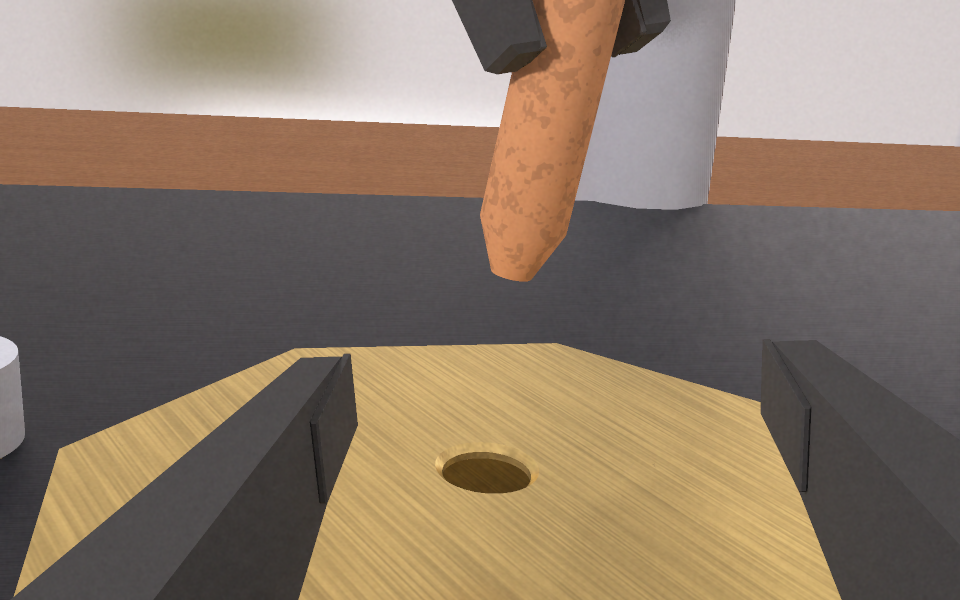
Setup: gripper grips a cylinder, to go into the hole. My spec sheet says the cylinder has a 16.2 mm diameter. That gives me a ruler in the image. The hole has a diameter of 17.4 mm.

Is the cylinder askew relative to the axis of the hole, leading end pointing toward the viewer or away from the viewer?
toward
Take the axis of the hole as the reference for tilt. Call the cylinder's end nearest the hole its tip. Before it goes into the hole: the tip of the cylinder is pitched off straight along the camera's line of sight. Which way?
Toward the lens
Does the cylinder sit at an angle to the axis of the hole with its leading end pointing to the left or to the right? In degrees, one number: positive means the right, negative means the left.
-8
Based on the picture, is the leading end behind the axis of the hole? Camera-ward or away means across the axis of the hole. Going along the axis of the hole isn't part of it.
yes
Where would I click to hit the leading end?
(511, 274)
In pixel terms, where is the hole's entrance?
(487, 466)
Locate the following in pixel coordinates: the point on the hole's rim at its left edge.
(442, 462)
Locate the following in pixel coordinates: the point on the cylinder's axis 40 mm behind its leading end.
(562, 58)
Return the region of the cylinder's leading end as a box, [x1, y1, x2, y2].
[491, 267, 531, 281]
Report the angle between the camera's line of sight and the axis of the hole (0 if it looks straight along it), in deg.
61°
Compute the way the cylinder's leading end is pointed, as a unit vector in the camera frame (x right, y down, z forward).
[-0.21, 0.93, 0.29]
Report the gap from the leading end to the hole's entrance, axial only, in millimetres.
37.9 mm
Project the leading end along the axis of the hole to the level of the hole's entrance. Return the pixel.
(495, 456)
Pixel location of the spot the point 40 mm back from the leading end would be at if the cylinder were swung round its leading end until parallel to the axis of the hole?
(530, 54)
